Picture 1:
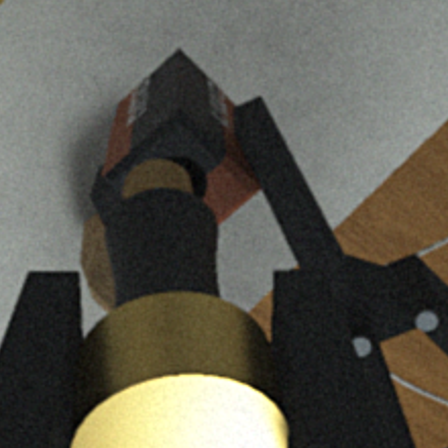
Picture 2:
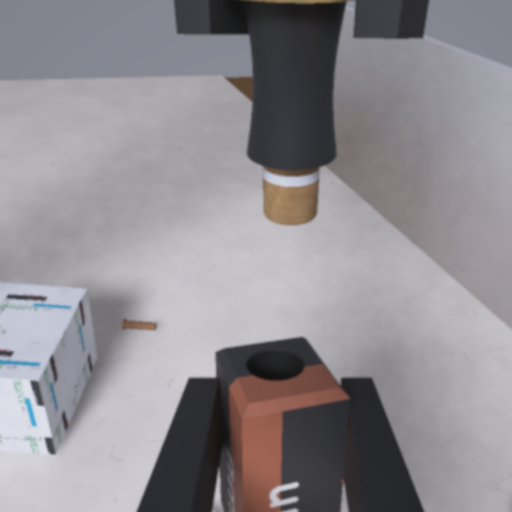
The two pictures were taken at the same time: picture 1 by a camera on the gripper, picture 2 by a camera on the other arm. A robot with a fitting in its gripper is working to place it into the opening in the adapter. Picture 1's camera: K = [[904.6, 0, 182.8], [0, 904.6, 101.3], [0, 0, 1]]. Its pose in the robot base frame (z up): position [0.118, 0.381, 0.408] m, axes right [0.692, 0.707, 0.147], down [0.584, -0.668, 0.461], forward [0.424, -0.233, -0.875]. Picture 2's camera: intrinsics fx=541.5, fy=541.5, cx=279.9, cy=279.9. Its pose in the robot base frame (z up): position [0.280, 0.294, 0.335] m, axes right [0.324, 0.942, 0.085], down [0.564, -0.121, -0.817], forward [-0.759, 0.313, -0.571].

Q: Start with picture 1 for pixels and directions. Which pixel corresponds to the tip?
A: (157, 186)
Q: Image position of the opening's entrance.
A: (176, 183)
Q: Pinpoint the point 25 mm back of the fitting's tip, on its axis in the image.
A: (166, 285)
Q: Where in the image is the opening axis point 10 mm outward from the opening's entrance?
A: (176, 205)
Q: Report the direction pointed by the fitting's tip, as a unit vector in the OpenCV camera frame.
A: [-0.08, -0.48, 0.87]
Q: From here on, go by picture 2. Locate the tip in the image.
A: (290, 213)
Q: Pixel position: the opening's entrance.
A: (275, 363)
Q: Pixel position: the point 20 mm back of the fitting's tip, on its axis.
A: (292, 118)
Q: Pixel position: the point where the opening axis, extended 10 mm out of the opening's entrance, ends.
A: (276, 321)
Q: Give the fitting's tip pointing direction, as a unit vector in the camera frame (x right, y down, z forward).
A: [-0.01, 0.83, 0.56]
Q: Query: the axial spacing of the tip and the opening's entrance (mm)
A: 28.8 mm
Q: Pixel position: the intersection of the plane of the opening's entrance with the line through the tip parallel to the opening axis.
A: (287, 334)
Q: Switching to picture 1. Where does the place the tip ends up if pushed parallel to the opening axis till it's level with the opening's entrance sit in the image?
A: (161, 125)
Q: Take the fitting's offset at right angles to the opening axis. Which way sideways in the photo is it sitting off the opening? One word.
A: left
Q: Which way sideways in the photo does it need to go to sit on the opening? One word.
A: right
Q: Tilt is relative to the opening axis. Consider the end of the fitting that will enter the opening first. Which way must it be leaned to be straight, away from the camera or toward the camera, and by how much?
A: Away from the camera, 10°
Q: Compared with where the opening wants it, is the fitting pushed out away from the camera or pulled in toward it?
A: Pulled in
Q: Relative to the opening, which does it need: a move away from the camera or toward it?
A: away
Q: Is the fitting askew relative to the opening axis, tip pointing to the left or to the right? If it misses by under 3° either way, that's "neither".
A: Left
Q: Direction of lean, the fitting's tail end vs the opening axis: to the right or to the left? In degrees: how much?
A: Right, 5°
